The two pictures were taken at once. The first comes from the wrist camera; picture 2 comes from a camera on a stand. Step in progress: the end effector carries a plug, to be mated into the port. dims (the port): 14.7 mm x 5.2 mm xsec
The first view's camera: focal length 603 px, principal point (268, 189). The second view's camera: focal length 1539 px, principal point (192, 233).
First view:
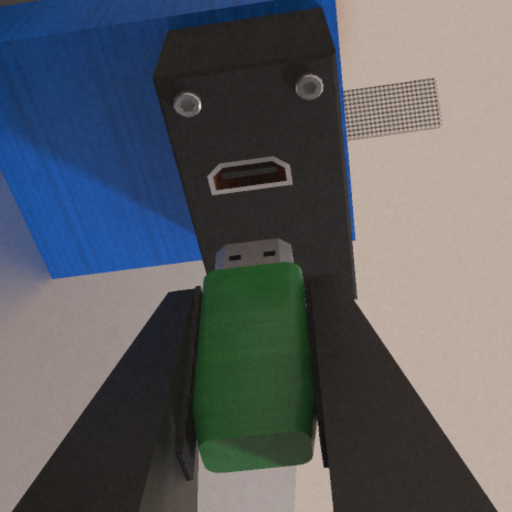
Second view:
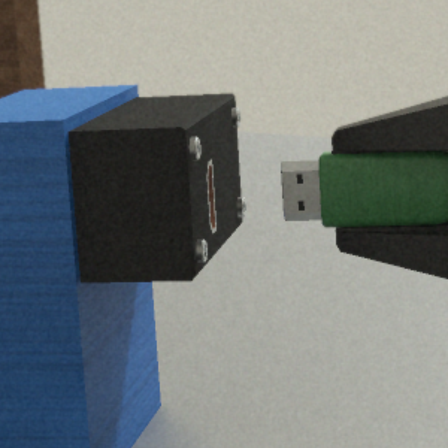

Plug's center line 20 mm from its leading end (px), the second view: (370, 188)
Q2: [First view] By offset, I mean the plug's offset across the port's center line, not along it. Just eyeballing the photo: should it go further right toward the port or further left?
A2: It should go further left.
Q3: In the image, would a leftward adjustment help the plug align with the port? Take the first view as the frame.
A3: Yes
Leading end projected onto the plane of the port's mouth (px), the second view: (216, 193)
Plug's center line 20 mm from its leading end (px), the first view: (254, 331)
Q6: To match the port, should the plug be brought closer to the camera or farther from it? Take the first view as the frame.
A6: Closer
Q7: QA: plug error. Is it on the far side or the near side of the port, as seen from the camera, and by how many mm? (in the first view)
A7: Far side, 6 mm
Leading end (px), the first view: (253, 249)
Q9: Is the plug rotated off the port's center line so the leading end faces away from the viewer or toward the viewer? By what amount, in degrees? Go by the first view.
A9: 0.2 degrees toward
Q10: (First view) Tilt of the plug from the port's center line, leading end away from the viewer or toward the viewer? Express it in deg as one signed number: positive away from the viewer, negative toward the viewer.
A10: -0.2
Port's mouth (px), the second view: (211, 197)
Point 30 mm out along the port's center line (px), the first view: (248, 276)
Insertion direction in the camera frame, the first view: [-0.02, -0.56, 0.83]
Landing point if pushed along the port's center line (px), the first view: (253, 200)
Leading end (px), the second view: (283, 191)
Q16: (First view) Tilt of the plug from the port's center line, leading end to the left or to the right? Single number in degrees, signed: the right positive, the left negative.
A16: -0.4
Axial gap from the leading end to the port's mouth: 16 mm
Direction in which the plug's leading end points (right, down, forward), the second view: [-0.98, 0.03, 0.21]
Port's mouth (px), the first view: (249, 175)
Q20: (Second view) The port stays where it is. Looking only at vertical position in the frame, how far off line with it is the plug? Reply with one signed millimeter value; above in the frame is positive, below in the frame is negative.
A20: +1 mm
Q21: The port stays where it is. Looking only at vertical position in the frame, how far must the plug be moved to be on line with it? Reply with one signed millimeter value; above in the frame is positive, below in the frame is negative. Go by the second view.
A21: -1 mm
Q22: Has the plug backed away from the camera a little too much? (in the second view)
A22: Yes
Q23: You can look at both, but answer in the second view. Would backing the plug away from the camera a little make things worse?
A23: Yes
